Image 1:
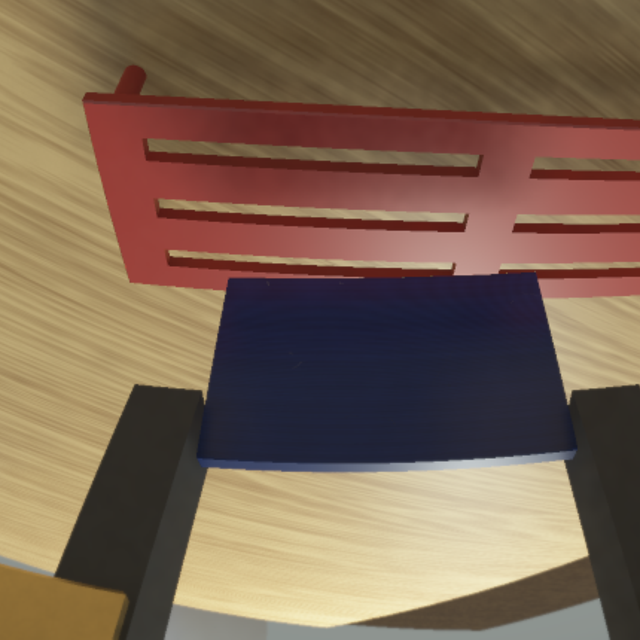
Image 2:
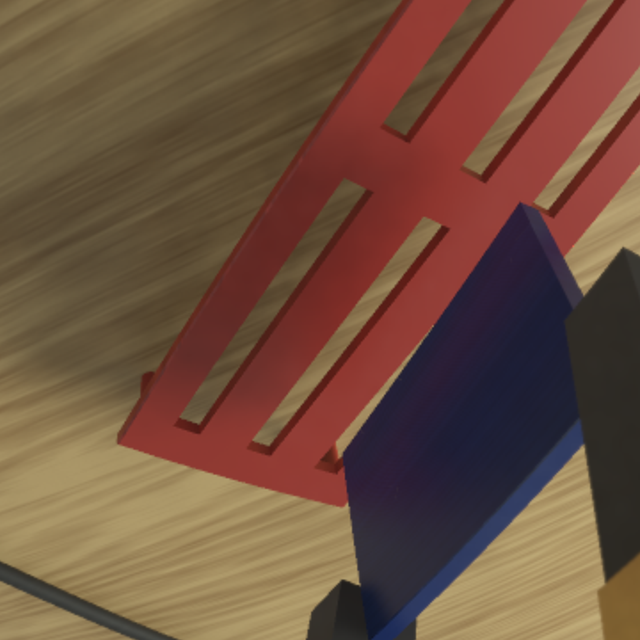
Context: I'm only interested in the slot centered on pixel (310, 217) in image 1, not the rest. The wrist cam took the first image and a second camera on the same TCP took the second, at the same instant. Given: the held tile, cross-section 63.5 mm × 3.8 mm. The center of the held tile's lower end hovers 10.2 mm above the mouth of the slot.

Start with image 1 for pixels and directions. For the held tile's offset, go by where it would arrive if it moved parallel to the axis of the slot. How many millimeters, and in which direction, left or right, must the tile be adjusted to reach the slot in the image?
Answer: 15.0 mm, left
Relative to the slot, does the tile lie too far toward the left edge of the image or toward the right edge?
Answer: It lies too far toward the right edge.
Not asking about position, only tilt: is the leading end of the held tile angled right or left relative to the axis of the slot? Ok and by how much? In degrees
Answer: right, 0.8°
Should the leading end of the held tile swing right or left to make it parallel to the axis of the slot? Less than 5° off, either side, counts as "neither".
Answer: neither
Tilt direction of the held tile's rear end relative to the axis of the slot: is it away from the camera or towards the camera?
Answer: towards
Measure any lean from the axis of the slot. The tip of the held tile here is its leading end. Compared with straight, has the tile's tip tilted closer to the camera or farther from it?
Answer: Farther from the camera.
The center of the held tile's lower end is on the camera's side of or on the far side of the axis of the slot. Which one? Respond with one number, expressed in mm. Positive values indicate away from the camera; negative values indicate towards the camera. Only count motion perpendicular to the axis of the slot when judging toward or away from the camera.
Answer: 8.7
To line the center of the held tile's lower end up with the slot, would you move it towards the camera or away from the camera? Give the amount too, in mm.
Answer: towards, 8.7 mm
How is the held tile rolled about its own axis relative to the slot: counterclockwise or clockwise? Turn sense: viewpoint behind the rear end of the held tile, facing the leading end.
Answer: counterclockwise
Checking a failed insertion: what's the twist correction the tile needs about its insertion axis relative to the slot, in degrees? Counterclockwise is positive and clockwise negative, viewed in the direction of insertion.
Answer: -5.1°
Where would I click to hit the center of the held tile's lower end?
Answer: [382, 283]
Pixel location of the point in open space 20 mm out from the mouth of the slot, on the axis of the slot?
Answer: [305, 295]
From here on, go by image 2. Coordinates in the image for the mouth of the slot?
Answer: [338, 350]
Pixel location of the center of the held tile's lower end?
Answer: [430, 344]
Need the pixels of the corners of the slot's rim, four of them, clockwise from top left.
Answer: [423, 216], [450, 228], [270, 456], [245, 448]
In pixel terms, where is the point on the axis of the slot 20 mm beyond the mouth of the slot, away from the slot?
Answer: [356, 429]
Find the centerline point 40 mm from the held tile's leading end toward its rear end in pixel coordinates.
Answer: [480, 527]
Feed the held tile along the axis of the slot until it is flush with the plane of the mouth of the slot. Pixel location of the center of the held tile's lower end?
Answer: [417, 308]
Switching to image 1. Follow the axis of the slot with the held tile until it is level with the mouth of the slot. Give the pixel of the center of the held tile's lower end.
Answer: [381, 245]
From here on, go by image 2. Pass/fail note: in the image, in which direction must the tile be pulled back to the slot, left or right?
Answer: Left
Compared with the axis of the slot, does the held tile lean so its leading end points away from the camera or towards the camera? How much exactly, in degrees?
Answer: away, 2.4°
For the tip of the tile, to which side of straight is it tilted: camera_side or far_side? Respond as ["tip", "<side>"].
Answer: ["tip", "far_side"]
